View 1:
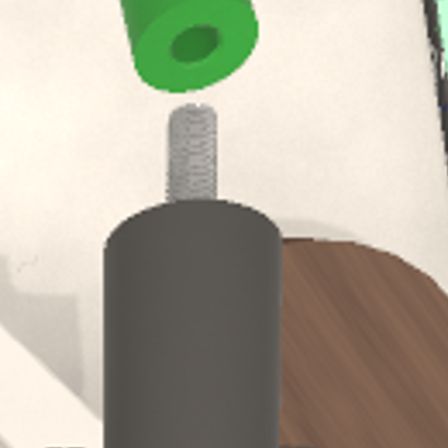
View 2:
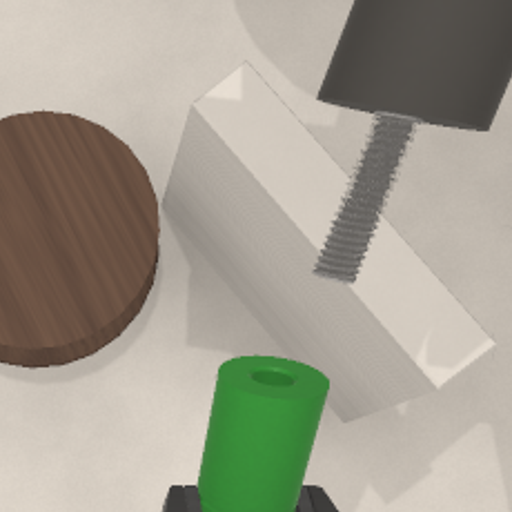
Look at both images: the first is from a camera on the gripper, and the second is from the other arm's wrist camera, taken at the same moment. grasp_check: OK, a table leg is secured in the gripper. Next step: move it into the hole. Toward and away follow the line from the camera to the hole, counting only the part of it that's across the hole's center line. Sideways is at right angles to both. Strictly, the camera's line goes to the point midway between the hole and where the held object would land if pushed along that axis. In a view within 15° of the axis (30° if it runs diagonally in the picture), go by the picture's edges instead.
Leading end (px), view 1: [192, 117]
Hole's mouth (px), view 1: [195, 46]
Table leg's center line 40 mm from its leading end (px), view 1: [189, 396]
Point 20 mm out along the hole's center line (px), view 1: [224, 155]
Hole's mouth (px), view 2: [273, 376]
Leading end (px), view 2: [332, 278]
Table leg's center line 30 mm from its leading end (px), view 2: [436, 22]
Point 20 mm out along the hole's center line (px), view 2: [303, 242]
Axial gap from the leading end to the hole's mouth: 16.2 mm
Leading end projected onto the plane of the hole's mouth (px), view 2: [304, 386]
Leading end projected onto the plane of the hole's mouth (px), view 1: [169, 30]

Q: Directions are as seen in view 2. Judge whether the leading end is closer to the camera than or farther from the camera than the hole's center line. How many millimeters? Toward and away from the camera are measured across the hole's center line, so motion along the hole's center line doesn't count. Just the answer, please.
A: Closer, 2.0 mm

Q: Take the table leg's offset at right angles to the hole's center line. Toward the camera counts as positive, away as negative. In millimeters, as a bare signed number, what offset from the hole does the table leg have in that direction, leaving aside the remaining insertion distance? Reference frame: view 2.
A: 2.0

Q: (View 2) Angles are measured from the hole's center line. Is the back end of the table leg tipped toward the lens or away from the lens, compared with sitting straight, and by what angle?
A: Away from the lens, 7°

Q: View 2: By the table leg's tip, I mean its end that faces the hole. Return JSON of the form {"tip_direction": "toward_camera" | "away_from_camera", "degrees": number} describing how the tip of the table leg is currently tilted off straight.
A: {"tip_direction": "toward_camera", "degrees": 7}

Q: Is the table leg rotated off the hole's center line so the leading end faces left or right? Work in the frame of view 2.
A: Left

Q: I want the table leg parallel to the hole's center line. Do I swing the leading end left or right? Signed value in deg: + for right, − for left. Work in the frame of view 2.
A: 8

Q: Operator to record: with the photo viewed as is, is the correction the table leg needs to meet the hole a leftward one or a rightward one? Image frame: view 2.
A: Leftward

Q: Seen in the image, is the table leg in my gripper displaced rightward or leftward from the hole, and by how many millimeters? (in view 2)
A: Rightward, 4.7 mm

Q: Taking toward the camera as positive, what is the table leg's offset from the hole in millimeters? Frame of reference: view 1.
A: 4.5 mm
